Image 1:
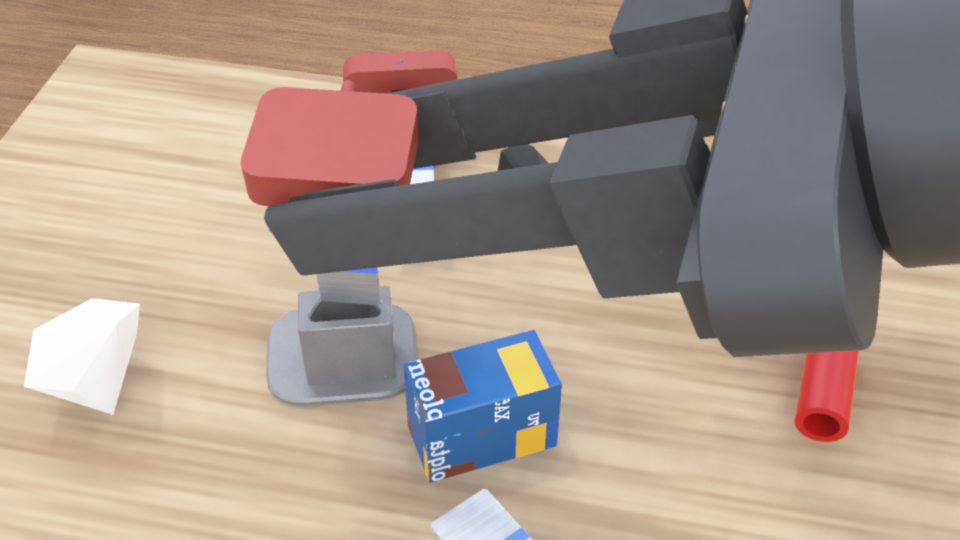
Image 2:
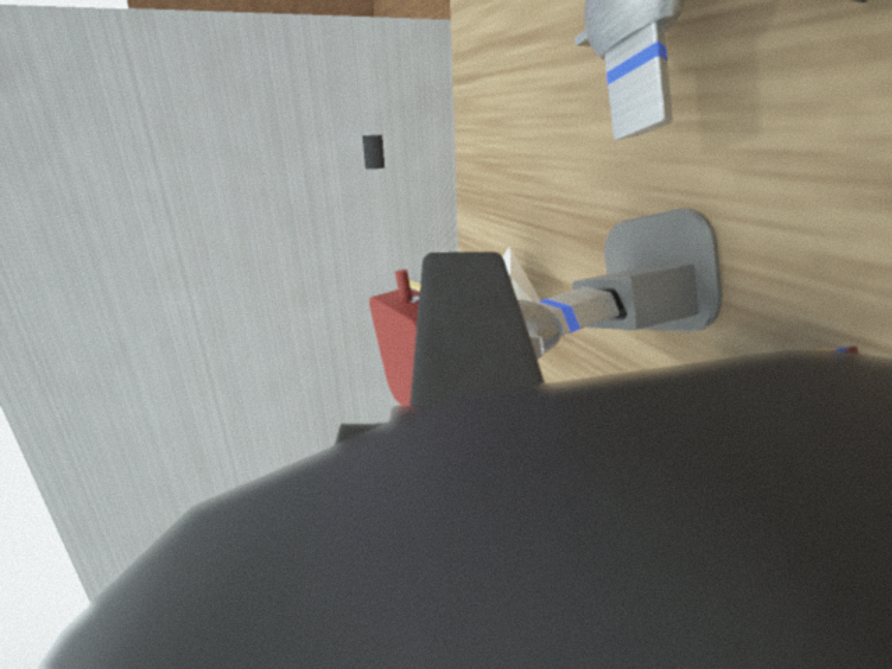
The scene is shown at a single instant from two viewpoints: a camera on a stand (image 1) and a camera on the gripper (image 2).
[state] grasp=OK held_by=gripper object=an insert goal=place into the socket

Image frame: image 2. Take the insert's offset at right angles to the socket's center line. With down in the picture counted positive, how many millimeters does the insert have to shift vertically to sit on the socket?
1.7 mm
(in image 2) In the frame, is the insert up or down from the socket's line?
It's up from the line in the frame.
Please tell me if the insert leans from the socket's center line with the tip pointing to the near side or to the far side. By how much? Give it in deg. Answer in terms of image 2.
near side, 1°
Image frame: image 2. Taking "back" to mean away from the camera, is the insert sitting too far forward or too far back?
too far forward
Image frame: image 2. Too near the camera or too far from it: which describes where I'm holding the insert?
Too near the camera.
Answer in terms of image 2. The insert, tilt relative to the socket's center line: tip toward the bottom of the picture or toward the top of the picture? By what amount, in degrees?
up, 5°
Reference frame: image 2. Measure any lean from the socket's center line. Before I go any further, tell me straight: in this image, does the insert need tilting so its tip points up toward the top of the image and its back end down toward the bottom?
No
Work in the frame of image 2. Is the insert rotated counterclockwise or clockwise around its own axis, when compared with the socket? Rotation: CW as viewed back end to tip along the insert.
clockwise
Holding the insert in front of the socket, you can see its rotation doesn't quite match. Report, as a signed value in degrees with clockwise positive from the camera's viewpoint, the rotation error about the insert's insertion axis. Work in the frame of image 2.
+11 degrees
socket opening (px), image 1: x=344, y=307
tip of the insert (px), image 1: x=352, y=294
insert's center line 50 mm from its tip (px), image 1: x=337, y=183
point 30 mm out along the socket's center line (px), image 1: x=335, y=237
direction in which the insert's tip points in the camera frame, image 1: [0.00, 0.63, 0.78]
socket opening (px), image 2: x=601, y=304
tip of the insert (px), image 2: x=598, y=299
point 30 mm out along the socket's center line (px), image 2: x=523, y=321
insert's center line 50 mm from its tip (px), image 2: x=461, y=345
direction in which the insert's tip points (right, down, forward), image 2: [0.89, -0.29, 0.35]
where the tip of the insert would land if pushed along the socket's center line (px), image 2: x=606, y=297
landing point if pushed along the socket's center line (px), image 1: x=353, y=301
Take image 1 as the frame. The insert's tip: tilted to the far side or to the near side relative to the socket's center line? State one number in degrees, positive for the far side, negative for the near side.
+5
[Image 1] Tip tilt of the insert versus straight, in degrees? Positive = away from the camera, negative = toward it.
+5°
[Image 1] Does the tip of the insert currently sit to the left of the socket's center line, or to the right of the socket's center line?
right
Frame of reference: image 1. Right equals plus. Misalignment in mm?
2.9 mm
